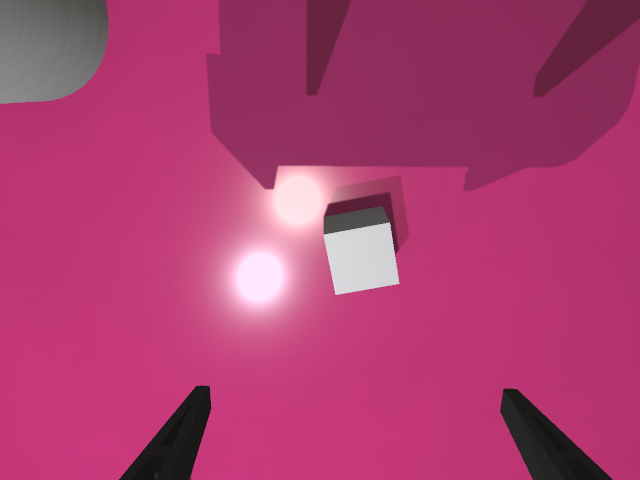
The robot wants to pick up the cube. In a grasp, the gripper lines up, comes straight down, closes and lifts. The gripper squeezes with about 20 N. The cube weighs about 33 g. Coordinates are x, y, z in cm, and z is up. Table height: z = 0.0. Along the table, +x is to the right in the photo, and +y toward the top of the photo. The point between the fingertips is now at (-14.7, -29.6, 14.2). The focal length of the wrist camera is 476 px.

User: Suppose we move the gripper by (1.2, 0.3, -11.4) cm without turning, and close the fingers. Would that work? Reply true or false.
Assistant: true

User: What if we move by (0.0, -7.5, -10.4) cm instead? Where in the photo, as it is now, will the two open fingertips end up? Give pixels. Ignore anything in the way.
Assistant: (263, 394) and (417, 396)

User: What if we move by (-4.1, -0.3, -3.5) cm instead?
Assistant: (120, 343) and (352, 345)

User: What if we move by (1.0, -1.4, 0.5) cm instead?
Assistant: (244, 449) and (537, 452)

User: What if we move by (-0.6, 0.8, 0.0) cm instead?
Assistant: (185, 372) and (482, 374)

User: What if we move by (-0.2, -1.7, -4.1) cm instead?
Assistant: (232, 368) and (453, 370)

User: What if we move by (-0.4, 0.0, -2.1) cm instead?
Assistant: (213, 358) and (468, 360)

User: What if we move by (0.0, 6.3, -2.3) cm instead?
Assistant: (212, 167) and (499, 169)
